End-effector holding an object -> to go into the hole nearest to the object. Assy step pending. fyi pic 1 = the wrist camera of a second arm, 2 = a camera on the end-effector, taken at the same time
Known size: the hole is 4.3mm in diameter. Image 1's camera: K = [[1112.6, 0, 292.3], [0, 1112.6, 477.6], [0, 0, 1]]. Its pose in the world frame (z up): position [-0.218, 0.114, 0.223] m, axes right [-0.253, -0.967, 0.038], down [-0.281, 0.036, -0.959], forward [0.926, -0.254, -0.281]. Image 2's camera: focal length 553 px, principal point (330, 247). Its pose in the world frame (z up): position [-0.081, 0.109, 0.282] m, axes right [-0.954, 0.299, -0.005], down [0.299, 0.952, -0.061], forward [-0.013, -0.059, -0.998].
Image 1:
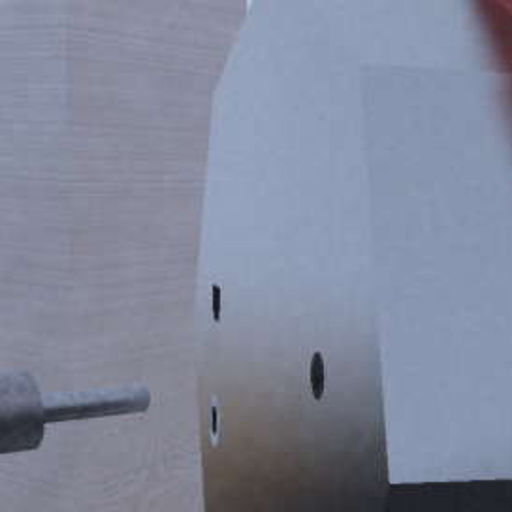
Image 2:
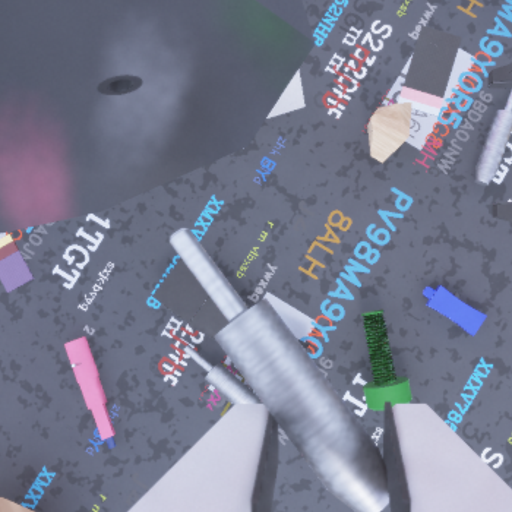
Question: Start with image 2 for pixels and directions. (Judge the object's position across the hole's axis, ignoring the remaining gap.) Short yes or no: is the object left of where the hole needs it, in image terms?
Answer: No

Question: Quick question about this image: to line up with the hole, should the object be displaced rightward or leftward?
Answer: It should be displaced leftward.

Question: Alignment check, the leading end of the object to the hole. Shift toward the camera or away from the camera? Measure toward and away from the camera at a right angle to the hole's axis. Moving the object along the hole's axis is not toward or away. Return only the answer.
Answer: Toward

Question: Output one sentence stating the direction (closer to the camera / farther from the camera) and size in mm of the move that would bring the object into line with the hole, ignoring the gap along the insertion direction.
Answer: Move it 2 mm closer to the camera.

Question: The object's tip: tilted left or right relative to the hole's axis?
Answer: Left
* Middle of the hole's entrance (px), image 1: (317, 375)
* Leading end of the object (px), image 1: (146, 397)
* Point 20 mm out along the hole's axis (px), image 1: (188, 377)
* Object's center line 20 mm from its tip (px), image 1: (15, 412)
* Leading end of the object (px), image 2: (177, 232)
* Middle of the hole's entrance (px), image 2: (120, 85)
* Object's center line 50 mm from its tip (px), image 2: (354, 470)
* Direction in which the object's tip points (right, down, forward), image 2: [-0.60, -0.80, 0.04]
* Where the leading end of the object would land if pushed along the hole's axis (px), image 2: (134, 88)
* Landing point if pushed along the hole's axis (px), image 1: (319, 394)

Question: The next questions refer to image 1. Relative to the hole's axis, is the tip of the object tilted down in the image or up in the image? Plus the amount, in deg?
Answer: Up, 4°

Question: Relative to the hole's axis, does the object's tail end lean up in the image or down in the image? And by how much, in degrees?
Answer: Down, 4°
